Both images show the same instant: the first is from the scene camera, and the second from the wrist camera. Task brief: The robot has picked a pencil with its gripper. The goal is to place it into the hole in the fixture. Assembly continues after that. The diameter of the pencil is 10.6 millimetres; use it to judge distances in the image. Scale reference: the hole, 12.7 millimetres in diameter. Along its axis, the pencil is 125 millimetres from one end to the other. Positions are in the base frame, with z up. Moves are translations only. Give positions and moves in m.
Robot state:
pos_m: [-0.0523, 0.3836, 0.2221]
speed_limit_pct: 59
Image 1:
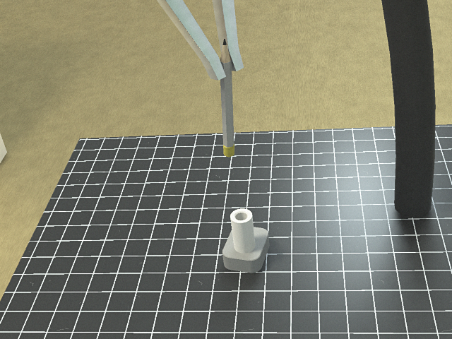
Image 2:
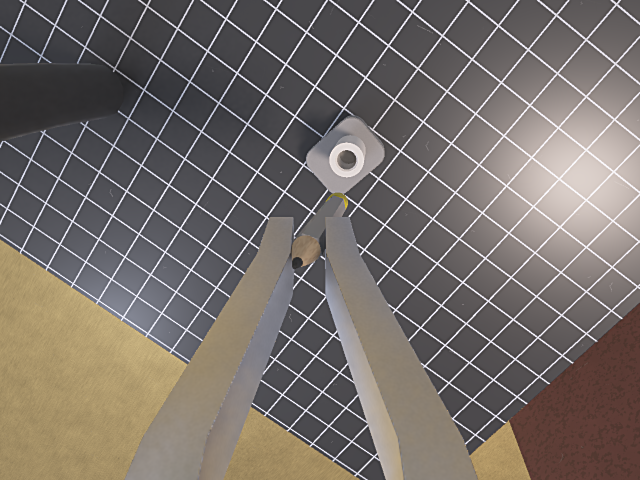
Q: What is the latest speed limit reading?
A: 59%
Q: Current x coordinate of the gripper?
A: -0.0523
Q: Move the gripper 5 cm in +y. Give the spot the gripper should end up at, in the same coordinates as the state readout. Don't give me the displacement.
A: [-0.0523, 0.4336, 0.2221]
